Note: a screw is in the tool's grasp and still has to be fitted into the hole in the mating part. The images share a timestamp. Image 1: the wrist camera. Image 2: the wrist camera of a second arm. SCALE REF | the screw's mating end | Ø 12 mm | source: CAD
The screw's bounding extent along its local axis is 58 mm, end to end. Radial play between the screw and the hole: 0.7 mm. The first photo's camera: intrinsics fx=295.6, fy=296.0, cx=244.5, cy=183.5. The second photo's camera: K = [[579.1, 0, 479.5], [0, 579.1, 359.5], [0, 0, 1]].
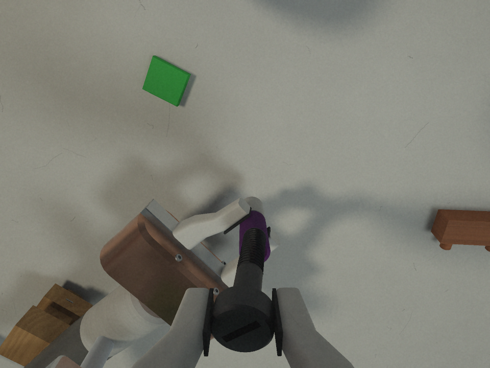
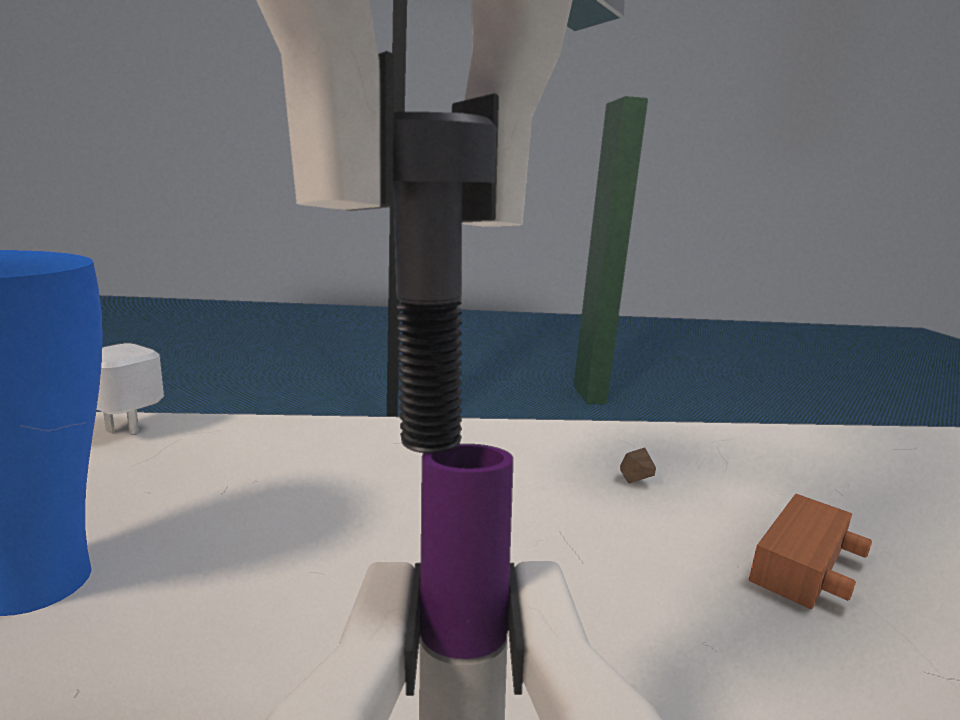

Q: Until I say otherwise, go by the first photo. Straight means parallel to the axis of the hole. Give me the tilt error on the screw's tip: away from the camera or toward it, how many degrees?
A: Toward the camera, 5°
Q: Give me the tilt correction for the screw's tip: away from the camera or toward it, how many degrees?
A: Away from the camera, 5°
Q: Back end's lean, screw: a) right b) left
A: b
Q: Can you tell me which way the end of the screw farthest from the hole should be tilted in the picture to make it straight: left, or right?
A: Right
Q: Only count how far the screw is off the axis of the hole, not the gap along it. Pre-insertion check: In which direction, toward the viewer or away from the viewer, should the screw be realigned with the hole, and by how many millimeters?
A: Away from the viewer, 9.4 mm
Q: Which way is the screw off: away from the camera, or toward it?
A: toward
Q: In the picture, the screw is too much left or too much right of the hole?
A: Too much right
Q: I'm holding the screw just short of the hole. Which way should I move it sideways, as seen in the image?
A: Left.
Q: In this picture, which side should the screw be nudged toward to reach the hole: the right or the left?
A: It should be nudged toward the left.
